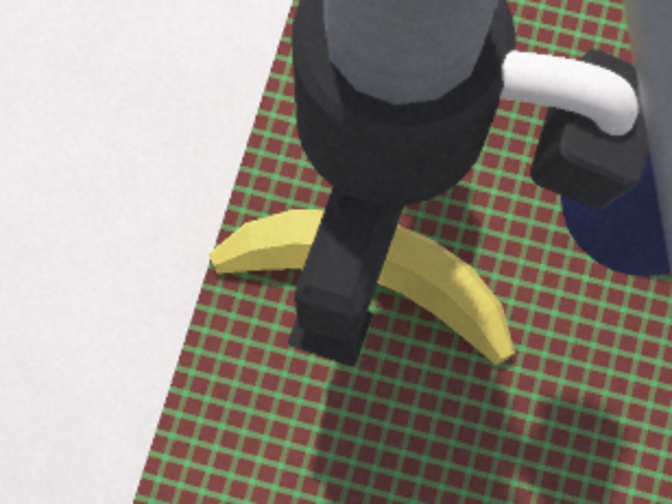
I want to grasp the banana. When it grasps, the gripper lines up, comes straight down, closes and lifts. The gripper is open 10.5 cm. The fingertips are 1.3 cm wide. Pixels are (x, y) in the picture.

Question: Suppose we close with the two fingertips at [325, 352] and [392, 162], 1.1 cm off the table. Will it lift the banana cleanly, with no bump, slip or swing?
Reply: Yes.
